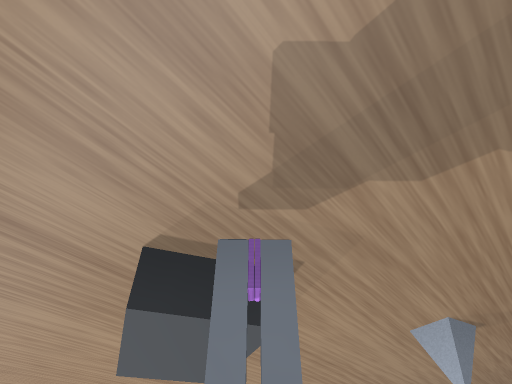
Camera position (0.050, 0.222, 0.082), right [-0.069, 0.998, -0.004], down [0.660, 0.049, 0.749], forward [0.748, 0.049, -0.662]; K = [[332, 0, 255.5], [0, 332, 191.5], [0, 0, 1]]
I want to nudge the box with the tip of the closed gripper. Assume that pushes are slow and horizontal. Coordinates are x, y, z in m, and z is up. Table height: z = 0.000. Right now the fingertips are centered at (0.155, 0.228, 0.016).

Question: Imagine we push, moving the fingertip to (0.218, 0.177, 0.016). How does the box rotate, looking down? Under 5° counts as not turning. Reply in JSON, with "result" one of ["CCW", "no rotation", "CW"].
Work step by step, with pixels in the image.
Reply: The push goes from (254, 245) to (144, 308).
In the image, it goes mostly left.
The center of mass is at (187, 329).
The push's line passes above the center of mass.
Pushing left, above the center of mass, turns it counterclockwise.
Answer: {"result": "CCW"}

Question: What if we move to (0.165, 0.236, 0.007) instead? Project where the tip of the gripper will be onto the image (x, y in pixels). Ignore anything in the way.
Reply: (270, 241)

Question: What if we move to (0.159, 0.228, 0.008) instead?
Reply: (254, 232)

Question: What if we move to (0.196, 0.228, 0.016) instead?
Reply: (248, 292)
